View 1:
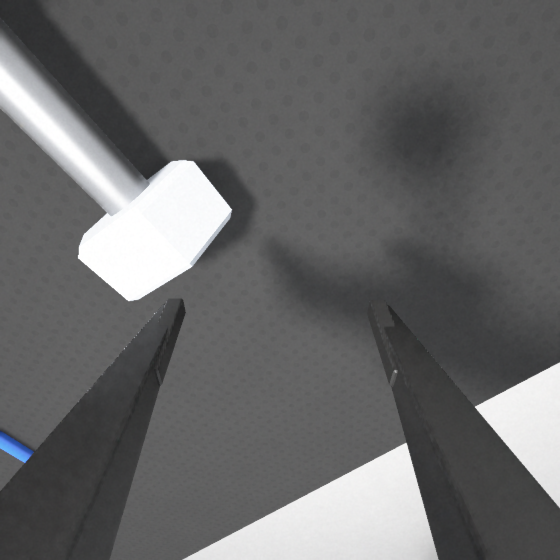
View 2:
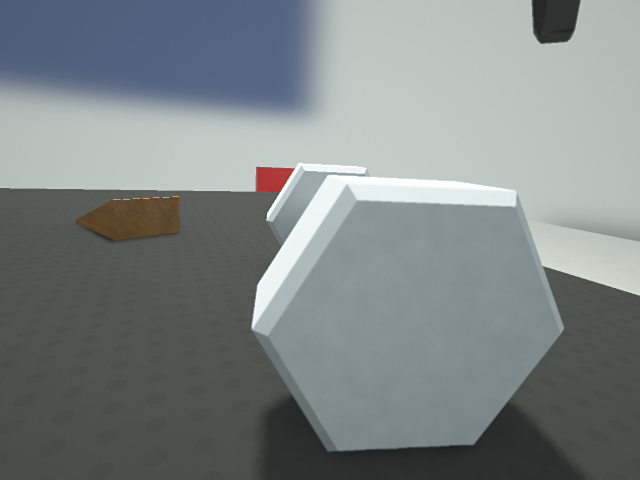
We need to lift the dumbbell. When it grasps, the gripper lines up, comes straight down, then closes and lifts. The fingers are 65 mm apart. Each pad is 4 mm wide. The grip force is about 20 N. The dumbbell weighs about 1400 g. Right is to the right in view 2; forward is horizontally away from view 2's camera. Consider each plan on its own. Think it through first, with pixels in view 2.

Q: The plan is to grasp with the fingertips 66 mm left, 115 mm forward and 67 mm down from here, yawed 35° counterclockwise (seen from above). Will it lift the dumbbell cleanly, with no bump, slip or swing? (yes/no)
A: Open fingertips: [272, 240] and [399, 243]
Their height above the table: 28 mm
Way in: clear.
The fingers overlap it by 16 mm from their tips.
Width at the pads: 23 mm
Once gripped, the pads press on it head-on.
Weight: about 1400 g
Center of mass: [348, 244], 23 mm horizontally from the middle of where it's gripped
That's more twist than the pads can resist.
Answer: no

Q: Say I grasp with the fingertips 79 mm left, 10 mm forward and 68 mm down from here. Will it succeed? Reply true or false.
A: Open fingertips: [194, 316] and [456, 402]
Their height above the table: 27 mm
Way in: clear.
The fingers overlap it by 32 mm from their tips.
They meet a corner or a slope.
That's too steep for friction to hold.
Answer: false
